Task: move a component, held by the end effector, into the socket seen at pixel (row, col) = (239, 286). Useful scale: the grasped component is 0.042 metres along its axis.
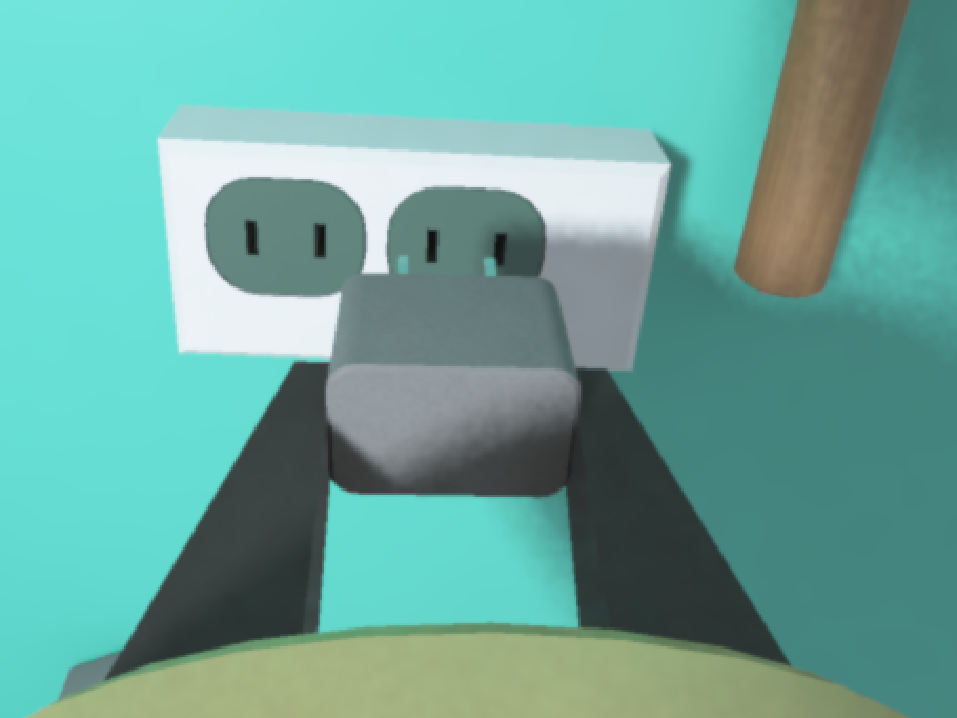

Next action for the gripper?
Shift the component 26.8 mm left and 15.4 mm away from the camera. Then push it straight in.

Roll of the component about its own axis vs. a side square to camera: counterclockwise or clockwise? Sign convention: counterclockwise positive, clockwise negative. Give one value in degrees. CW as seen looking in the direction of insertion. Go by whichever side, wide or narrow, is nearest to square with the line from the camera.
-4.2

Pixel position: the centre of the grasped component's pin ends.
(445, 274)

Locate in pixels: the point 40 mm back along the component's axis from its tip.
(451, 429)

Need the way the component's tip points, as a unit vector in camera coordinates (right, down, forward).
[-0.02, -0.54, 0.84]

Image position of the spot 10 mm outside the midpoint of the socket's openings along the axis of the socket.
(279, 263)

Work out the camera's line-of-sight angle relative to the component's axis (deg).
26.3 degrees

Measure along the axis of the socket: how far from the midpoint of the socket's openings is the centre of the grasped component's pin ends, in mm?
36.9 mm

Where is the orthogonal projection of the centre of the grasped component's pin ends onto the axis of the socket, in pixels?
(258, 338)

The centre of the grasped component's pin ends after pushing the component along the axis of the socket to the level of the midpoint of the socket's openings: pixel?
(441, 183)

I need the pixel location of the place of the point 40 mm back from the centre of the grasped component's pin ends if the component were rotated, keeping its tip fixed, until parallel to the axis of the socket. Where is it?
(451, 429)
